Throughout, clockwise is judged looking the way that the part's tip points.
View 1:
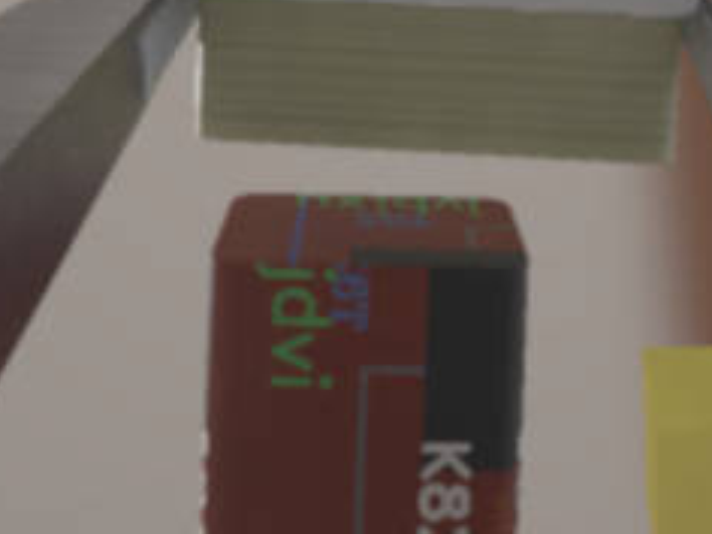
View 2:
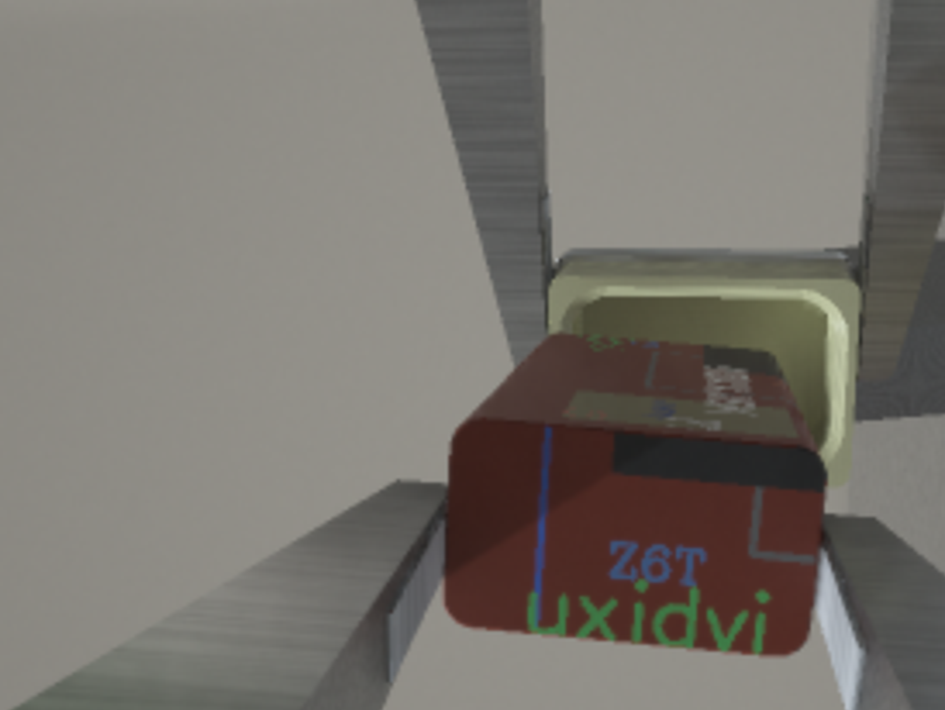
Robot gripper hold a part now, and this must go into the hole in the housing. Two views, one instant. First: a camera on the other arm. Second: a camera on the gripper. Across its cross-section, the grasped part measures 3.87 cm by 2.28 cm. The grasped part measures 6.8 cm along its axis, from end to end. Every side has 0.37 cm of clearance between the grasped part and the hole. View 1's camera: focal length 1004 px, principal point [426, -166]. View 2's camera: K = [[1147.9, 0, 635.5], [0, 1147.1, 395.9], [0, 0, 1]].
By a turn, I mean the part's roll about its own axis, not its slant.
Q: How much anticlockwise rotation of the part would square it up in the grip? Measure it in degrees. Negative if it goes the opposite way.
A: 0
